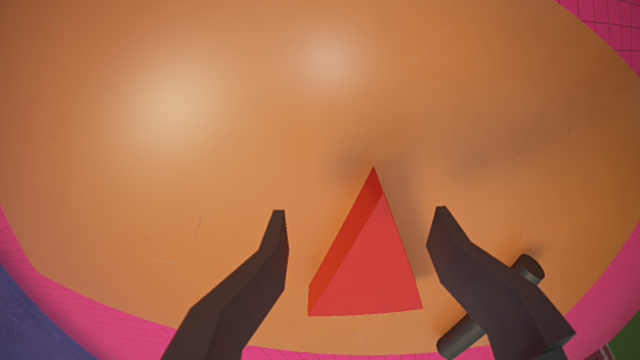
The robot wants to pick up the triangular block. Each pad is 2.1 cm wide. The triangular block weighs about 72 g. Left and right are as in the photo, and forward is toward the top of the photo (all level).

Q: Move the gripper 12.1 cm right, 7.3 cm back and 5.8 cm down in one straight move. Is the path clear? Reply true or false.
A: false

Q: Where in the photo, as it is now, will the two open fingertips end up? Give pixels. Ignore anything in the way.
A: [460, 249] and [515, 242]
